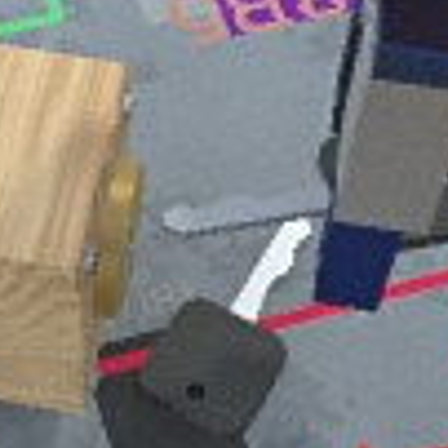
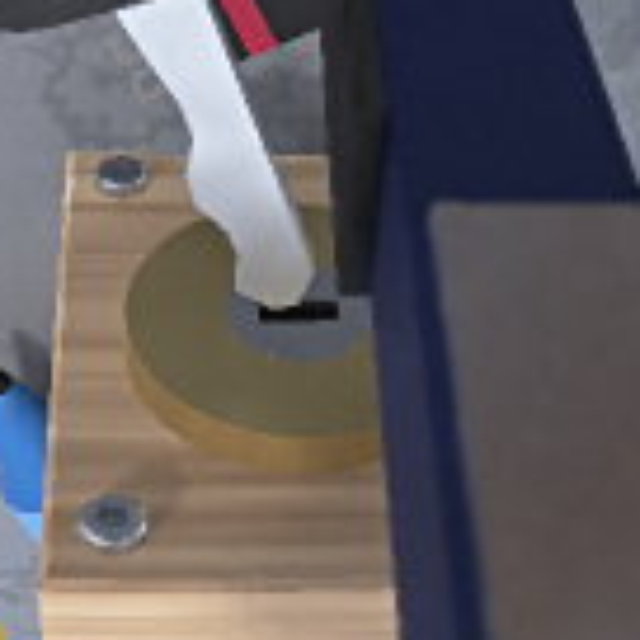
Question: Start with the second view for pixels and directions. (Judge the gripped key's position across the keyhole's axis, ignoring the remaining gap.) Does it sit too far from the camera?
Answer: No.
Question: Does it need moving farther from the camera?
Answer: Yes.
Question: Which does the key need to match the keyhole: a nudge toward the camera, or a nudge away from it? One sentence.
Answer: It needs a nudge away from the camera.
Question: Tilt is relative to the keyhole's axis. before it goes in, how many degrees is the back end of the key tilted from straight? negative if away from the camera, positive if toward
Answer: +6°
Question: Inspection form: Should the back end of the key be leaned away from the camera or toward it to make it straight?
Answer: The back end should be leaned 6° away from the camera.
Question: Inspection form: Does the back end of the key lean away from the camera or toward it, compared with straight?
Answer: The back end leans 6° toward the camera.
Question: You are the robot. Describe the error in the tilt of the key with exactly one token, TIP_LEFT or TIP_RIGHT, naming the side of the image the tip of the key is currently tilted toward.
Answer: TIP_RIGHT
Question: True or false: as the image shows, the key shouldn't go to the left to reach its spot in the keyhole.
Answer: True
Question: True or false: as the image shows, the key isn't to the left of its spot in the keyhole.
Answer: False
